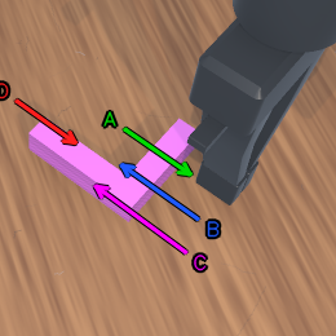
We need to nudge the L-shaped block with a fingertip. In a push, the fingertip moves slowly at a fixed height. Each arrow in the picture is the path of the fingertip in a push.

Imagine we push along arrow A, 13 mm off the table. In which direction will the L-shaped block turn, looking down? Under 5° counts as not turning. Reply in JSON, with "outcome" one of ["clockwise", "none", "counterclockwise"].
{"outcome": "clockwise"}
